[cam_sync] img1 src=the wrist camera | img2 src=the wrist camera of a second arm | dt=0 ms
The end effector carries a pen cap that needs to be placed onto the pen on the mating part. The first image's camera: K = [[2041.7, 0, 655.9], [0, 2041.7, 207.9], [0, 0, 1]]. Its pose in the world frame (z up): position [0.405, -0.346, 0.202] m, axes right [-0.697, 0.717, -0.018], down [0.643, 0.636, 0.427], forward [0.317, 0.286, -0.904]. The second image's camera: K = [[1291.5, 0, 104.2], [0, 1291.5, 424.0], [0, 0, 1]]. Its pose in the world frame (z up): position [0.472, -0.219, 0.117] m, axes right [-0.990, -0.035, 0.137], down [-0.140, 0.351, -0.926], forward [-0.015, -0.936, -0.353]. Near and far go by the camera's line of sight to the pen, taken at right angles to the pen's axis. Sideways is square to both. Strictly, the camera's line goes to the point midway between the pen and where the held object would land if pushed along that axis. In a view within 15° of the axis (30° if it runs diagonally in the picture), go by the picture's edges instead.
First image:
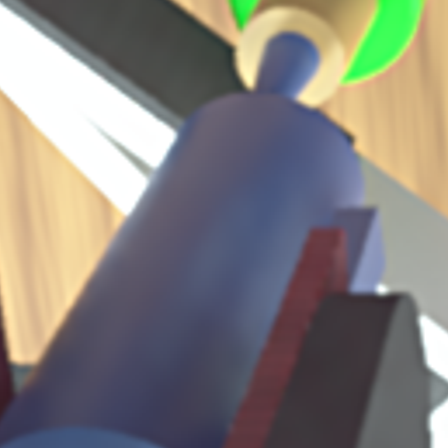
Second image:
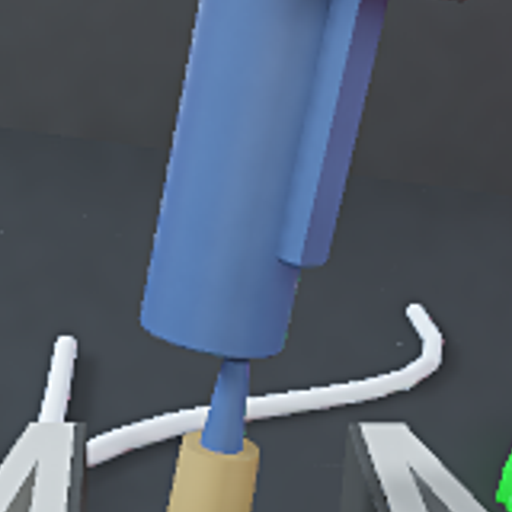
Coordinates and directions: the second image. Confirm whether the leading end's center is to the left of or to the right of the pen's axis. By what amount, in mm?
2.7 mm left
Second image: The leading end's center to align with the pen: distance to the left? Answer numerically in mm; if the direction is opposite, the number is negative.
-2.7
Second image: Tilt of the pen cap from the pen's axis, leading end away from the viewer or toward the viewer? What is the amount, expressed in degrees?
1° toward
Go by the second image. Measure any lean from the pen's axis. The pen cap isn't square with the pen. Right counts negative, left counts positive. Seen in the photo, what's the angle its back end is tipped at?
-2°
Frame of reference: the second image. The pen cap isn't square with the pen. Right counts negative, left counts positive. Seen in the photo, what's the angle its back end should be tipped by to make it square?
2°
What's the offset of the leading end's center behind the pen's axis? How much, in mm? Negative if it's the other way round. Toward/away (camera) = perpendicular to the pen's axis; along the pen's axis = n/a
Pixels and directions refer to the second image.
-3.2
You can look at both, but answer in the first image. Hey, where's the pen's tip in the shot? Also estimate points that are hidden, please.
x=266, y=107
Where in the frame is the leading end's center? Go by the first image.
x=264, y=184
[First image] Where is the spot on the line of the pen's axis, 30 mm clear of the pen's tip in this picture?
x=152, y=335
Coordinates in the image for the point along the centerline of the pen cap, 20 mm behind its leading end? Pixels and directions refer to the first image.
x=197, y=327
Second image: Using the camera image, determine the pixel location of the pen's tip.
x=237, y=359
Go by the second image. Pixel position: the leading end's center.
x=210, y=335
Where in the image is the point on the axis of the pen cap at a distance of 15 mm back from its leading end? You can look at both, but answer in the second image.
x=246, y=165
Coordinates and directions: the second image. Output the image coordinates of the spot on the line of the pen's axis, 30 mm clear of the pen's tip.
x=300, y=14
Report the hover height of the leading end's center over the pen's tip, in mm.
2.7
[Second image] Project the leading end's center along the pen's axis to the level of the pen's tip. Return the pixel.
x=205, y=364
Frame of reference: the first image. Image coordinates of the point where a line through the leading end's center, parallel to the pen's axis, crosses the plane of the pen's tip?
x=272, y=167
